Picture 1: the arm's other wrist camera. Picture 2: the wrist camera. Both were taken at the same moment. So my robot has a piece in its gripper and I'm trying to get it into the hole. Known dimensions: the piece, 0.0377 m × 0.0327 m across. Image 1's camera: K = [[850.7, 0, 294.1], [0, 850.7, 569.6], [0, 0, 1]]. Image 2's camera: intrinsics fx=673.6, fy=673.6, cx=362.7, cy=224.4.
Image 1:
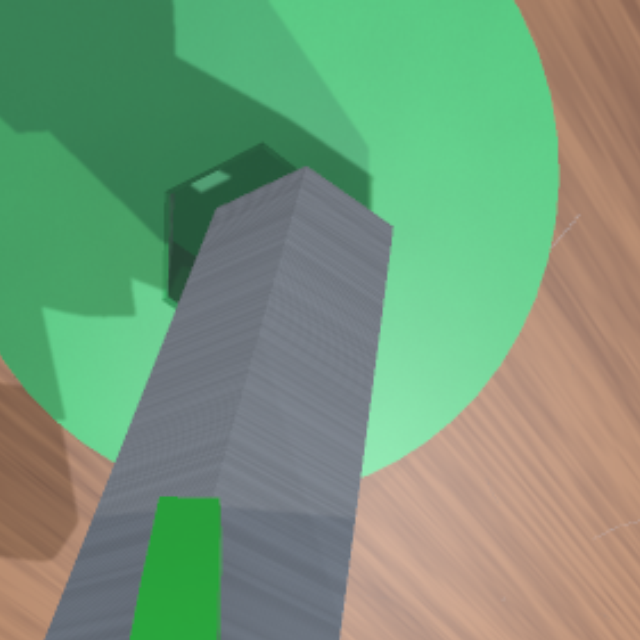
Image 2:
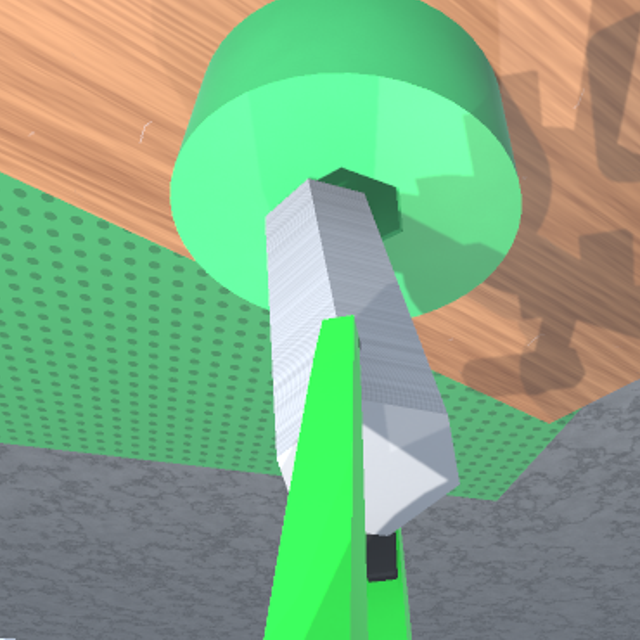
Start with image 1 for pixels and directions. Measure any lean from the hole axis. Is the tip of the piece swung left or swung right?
It's swung right.
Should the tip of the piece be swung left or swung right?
It should be swung left.
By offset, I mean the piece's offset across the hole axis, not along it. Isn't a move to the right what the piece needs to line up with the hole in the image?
No
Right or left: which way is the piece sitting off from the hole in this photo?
right
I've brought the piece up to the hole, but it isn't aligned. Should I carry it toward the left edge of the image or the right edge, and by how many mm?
The left edge, 8.9 mm
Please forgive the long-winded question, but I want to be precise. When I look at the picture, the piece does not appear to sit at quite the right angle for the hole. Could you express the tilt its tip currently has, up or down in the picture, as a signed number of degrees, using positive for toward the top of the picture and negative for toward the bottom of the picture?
+16°
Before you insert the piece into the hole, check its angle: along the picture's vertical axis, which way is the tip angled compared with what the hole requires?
Up
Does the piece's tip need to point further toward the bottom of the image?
Yes
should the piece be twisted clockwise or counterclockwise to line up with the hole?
clockwise
